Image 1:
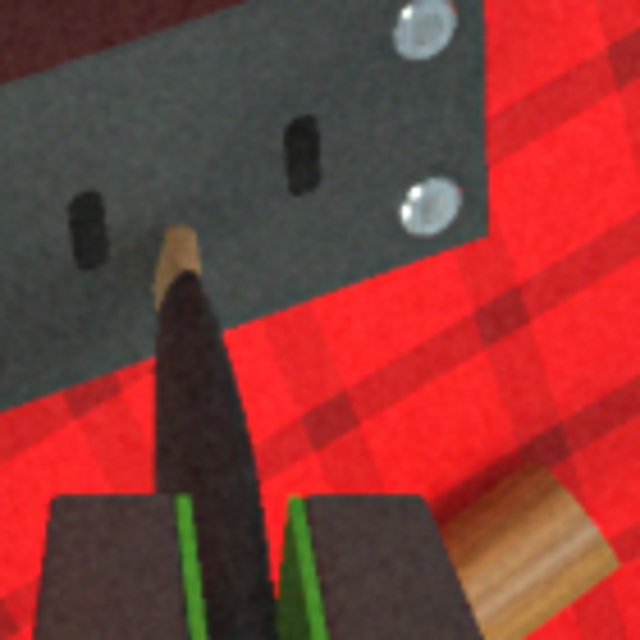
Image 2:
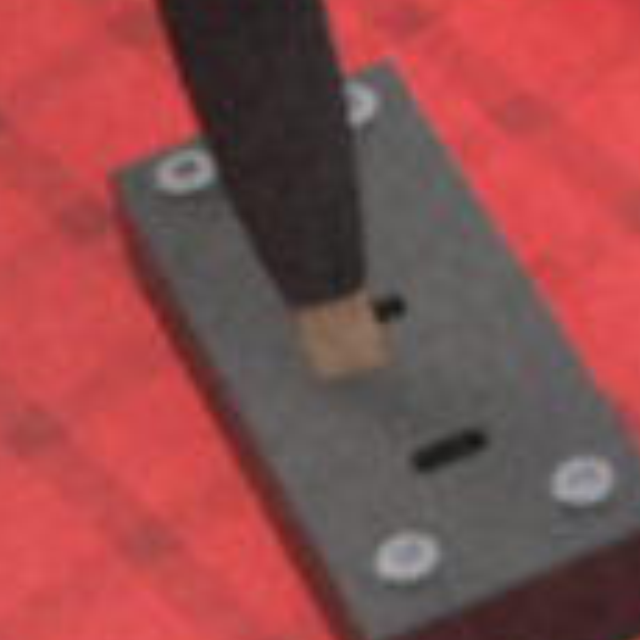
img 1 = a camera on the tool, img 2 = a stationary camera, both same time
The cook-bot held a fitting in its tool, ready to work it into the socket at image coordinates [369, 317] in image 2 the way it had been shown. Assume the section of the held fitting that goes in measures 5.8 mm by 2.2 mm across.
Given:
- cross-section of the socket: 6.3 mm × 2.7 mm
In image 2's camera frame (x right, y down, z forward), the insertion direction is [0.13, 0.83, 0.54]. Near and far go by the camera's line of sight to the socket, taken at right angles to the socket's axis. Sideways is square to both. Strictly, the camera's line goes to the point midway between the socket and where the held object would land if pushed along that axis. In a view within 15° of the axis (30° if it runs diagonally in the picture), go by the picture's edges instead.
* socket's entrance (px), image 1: [88, 231]
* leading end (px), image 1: [174, 259]
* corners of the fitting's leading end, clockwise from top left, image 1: [167, 222], [197, 226], [181, 295], [151, 291]
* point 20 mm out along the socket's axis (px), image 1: [210, 377]
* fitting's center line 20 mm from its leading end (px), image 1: [196, 428]
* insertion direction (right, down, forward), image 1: [-0.34, -0.59, 0.73]
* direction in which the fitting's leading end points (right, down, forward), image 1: [0.00, -0.66, 0.75]
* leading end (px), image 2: [348, 369]
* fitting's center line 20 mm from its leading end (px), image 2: [280, 138]
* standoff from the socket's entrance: 1.2 mm
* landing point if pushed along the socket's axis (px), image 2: [350, 380]
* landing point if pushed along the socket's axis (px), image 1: [167, 251]
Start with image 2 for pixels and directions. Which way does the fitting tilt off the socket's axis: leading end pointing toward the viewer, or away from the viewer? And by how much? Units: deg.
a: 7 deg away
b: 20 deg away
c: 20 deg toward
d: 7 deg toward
c
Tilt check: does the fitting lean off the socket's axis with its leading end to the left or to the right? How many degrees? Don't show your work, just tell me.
4 deg right
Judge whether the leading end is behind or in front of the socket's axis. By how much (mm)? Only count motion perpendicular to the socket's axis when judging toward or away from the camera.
6.3 mm in front
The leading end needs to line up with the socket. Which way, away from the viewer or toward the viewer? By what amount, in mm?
6.3 mm away
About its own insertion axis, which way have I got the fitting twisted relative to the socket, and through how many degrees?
Clockwise, through 17 degrees.
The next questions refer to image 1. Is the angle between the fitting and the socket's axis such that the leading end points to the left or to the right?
right
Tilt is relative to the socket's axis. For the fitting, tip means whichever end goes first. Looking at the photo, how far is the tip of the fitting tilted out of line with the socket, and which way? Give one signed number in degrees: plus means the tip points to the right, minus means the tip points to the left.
18°
